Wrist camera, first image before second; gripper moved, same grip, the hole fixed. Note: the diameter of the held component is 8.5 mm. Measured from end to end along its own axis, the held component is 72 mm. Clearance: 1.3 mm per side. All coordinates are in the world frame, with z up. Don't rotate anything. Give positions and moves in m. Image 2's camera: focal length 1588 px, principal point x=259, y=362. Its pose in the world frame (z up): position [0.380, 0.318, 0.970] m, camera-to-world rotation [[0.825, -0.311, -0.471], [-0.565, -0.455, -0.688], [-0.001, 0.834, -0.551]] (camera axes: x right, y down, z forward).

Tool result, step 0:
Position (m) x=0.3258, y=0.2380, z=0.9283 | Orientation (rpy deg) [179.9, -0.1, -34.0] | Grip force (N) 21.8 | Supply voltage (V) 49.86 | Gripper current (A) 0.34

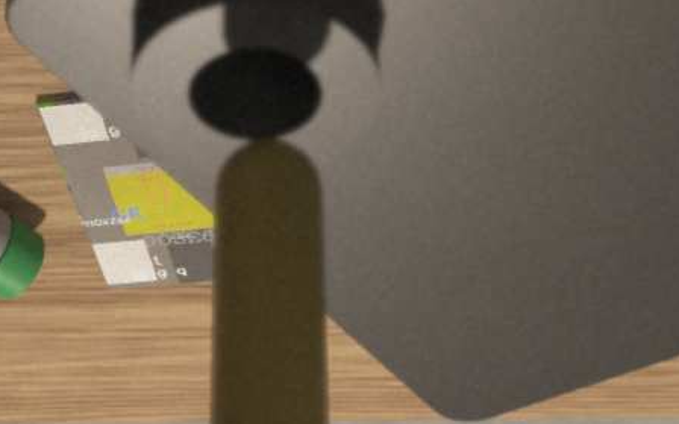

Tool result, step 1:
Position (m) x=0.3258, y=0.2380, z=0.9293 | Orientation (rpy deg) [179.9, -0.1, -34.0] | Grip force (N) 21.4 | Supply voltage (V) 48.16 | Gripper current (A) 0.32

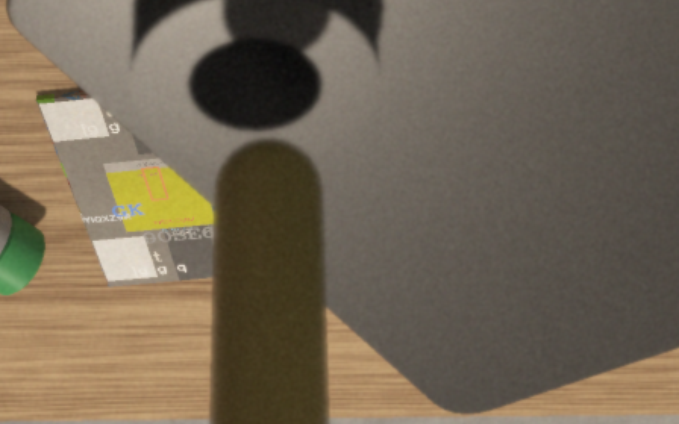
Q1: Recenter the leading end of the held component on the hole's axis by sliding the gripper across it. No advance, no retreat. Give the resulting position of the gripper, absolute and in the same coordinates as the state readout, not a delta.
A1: x=0.3247, y=0.2382, z=0.9293
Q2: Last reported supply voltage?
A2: 48.16 V
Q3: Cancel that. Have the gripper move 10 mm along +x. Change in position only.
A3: x=0.0100, y=0.0000, z=0.0000
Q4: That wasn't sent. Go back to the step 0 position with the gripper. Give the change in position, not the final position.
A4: x=0.0000, y=0.0000, z=-0.0010
